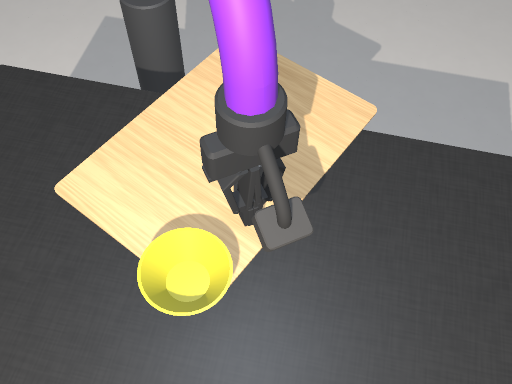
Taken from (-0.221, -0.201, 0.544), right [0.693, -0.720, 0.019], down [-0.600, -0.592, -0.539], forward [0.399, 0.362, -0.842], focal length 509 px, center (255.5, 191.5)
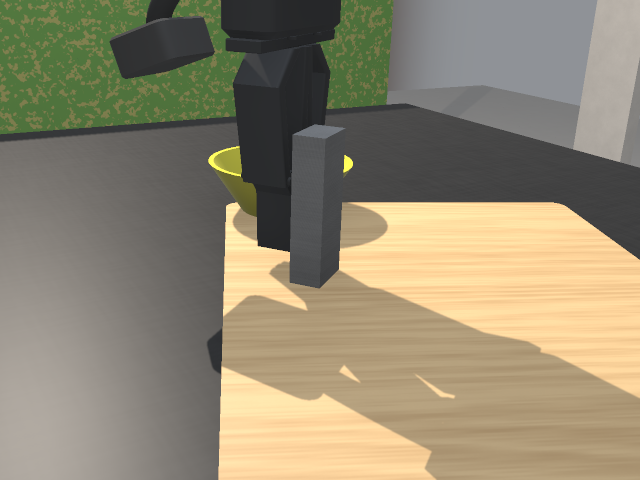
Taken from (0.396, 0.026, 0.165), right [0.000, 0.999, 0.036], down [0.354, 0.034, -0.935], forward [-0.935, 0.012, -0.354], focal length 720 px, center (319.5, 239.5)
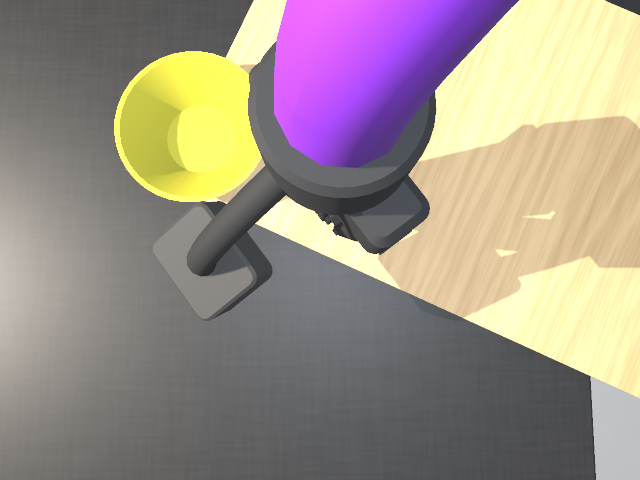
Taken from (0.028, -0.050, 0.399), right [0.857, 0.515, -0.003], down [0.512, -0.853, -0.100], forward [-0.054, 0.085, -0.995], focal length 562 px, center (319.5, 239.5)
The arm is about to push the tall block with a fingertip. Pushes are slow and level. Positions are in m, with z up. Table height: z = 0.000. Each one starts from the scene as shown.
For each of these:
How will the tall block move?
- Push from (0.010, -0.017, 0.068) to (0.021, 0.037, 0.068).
It starts to tip over.
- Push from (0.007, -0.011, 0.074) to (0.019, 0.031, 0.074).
It starts to tip over.
